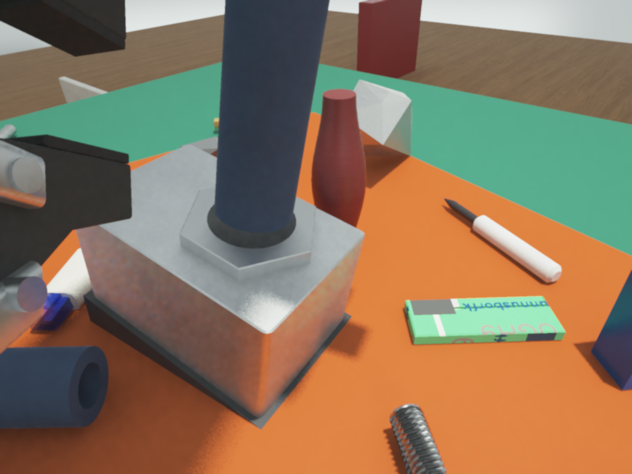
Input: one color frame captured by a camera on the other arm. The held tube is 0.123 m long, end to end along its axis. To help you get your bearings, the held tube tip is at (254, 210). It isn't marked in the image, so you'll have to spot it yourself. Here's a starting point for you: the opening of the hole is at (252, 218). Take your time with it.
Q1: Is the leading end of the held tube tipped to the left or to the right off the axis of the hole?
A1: left
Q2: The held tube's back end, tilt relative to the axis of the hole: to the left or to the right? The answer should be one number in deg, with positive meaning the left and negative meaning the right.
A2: -3
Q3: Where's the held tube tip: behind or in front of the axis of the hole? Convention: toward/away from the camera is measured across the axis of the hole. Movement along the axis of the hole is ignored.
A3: behind
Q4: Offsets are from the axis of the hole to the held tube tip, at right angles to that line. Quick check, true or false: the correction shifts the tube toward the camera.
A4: True
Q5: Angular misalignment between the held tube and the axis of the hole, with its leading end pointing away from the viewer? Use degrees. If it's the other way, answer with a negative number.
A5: -5
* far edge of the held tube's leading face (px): (254, 190)
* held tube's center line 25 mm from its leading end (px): (261, 144)
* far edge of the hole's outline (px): (253, 192)
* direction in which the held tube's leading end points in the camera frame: [-0.17, 0.81, 0.57]
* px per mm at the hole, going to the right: 2.9
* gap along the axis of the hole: 0.003 m
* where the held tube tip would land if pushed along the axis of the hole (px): (253, 216)
